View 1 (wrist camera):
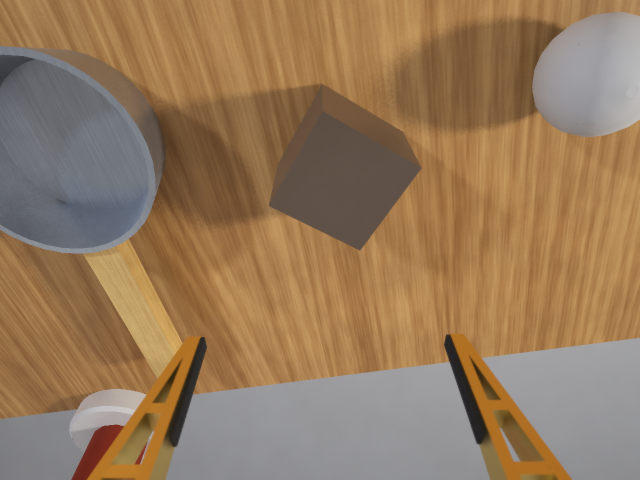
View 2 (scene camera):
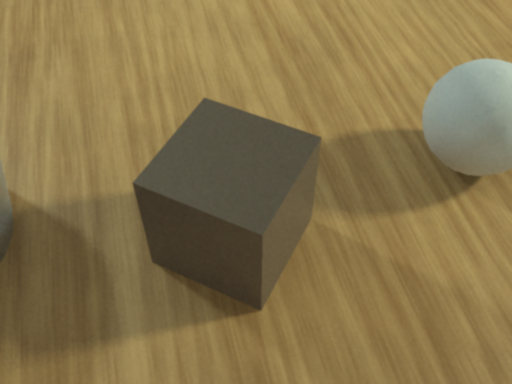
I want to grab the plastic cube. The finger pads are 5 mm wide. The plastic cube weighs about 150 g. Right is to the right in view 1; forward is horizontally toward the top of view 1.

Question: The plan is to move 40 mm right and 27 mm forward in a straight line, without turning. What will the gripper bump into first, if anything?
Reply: Nothing
